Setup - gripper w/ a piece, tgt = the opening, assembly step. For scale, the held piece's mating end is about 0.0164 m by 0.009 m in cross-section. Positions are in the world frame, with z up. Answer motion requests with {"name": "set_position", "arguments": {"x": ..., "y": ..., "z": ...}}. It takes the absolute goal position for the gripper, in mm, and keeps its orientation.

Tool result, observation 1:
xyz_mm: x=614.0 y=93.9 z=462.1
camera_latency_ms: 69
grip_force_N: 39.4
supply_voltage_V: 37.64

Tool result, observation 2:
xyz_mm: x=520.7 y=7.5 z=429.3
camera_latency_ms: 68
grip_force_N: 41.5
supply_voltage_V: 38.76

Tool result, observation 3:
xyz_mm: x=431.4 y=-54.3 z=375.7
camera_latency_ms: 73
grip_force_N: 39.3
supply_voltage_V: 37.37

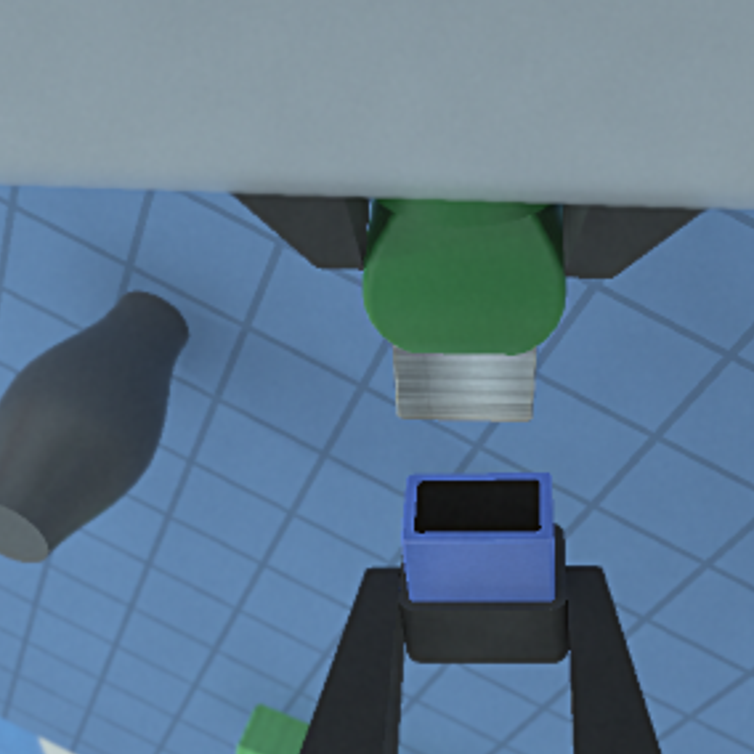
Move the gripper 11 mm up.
{"name": "set_position", "arguments": {"x": 431.4, "y": -54.3, "z": 386.7}}

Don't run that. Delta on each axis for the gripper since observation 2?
x=-89.3 y=-61.8 z=-53.6

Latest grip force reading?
39.3 N
